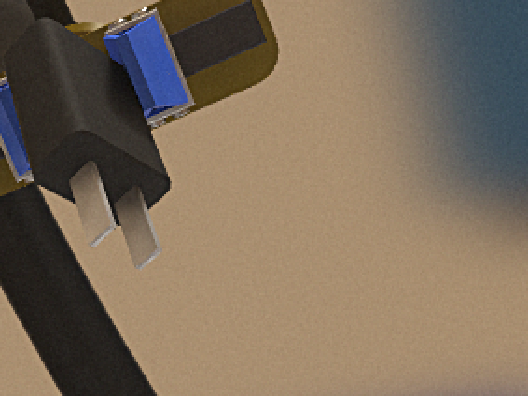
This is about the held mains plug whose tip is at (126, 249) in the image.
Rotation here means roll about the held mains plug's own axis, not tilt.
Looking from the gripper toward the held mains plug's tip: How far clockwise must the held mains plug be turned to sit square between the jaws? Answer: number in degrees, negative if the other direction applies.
-28
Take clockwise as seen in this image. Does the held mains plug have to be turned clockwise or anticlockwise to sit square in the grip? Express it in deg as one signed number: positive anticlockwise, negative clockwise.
-28
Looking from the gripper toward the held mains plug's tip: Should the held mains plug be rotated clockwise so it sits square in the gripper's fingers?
no
